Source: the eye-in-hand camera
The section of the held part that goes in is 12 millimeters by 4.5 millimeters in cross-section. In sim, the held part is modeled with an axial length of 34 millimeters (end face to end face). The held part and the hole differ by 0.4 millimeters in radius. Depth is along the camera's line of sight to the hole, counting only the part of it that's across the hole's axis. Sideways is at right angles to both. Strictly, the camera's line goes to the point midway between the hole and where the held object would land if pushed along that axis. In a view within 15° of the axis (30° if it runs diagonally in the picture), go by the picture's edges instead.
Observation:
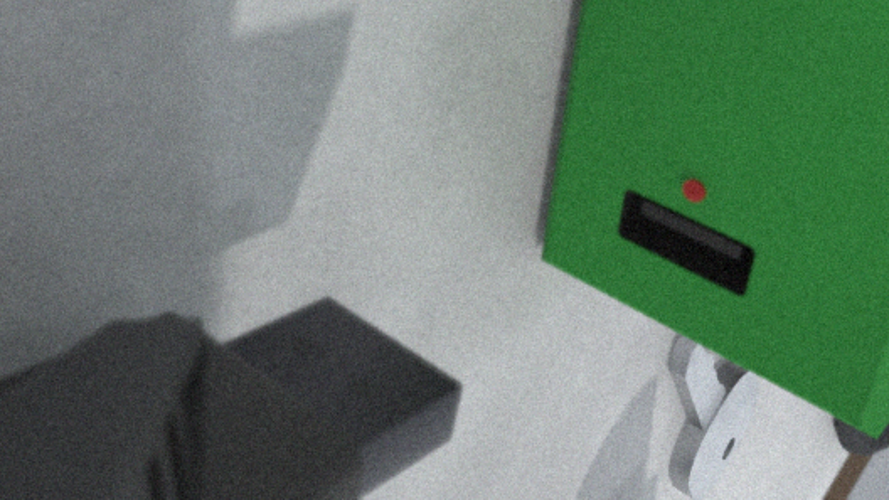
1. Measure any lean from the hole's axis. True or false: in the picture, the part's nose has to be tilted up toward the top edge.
True
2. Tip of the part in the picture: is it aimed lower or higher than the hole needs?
lower
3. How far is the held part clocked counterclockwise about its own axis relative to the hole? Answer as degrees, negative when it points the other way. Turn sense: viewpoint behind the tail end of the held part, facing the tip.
0
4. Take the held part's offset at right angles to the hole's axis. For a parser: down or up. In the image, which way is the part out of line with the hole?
up
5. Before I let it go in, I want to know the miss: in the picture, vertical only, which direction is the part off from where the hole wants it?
Up
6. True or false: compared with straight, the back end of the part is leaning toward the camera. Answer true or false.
true
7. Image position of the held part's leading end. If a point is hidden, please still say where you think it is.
[388, 365]
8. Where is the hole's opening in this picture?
[683, 241]
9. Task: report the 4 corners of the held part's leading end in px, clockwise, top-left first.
[328, 293], [466, 382], [452, 441], [318, 348]
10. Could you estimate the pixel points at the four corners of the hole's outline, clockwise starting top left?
[625, 186], [757, 249], [744, 299], [616, 235]
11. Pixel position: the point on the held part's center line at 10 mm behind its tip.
[279, 423]
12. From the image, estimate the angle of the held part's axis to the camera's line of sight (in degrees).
47
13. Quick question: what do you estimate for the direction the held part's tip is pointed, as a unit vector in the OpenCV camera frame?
[0.66, -0.16, 0.74]
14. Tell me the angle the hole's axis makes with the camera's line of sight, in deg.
39
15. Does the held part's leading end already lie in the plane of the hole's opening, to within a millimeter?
no
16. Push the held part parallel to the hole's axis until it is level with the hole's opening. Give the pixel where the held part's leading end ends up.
[666, 162]
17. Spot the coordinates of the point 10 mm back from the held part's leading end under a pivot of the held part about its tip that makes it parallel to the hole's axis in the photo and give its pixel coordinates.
[279, 444]
